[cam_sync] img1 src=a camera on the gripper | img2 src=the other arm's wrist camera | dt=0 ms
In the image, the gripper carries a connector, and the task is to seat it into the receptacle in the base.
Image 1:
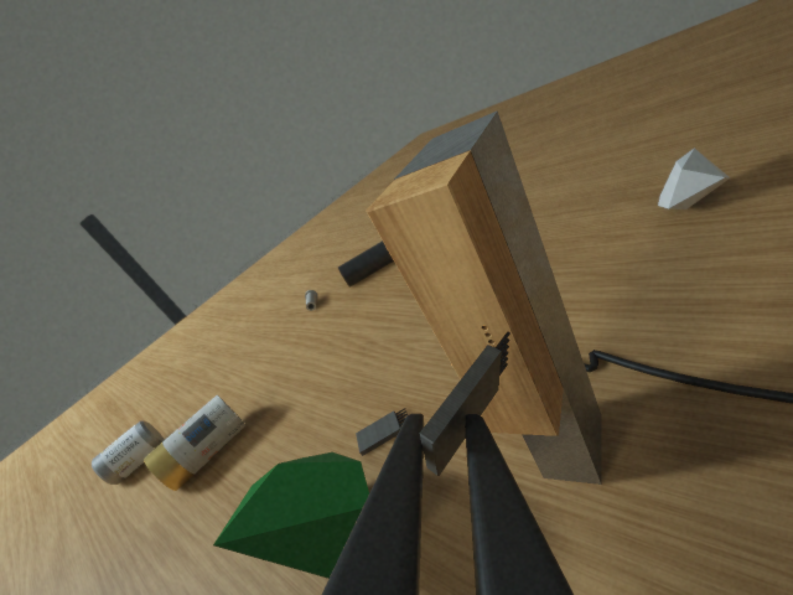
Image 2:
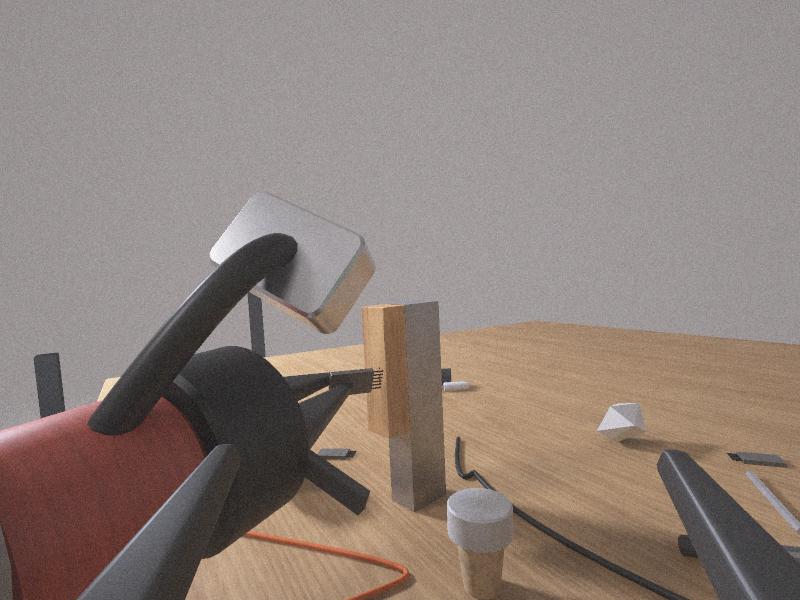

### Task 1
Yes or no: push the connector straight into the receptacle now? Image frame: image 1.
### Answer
No. Swing the connector's tail end 17° to the right and 7° nearer to the camera, pivoting on its tip. Twist it 23° anticlockwise, as seen from its tail end. Shift the connector 3.7 mm to the left and 2.2 mm further from the camera. Then push it straight in.
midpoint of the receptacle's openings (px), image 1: (493, 345)
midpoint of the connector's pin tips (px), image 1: (507, 349)
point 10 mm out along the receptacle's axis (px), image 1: (484, 373)
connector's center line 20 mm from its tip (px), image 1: (465, 406)
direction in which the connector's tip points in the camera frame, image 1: [0.62, -0.59, 0.52]
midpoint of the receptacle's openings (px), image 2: (379, 377)
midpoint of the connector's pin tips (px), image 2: (381, 379)
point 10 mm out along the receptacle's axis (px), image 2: (367, 380)
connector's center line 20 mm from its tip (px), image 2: (352, 382)
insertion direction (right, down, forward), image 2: [0.74, -0.09, 0.67]
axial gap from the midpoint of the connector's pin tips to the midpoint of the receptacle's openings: 1.8 mm
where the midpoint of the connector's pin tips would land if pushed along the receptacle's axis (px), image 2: (384, 378)
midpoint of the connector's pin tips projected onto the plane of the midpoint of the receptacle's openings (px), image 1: (508, 344)
